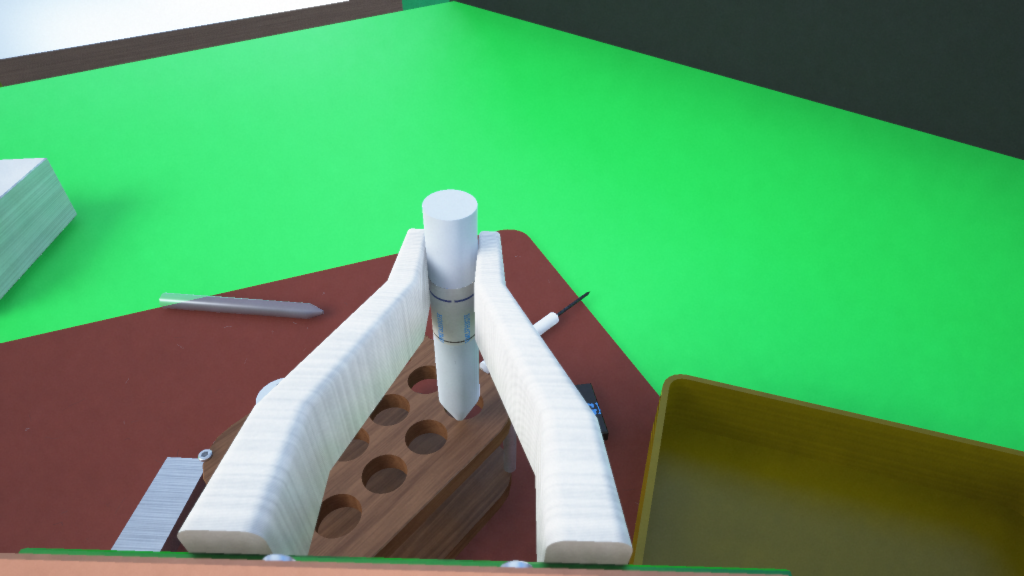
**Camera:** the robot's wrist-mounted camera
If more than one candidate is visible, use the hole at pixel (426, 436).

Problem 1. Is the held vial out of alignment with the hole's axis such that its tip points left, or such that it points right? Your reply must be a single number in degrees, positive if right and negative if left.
-1

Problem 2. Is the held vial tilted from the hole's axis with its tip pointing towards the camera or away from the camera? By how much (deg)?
4° away

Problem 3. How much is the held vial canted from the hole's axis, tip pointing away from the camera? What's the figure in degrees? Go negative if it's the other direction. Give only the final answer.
4

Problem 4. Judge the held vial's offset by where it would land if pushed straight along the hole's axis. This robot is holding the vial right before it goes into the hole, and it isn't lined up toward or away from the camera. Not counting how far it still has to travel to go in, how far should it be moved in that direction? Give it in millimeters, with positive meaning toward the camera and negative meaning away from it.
+5 mm
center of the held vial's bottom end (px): (460, 416)
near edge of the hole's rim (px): (427, 454)
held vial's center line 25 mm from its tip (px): (457, 368)
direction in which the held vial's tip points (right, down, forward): [-0.03, 0.74, 0.67]
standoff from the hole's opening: 1 mm
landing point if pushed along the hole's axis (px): (460, 418)
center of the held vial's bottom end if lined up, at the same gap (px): (426, 434)
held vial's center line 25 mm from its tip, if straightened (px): (455, 364)
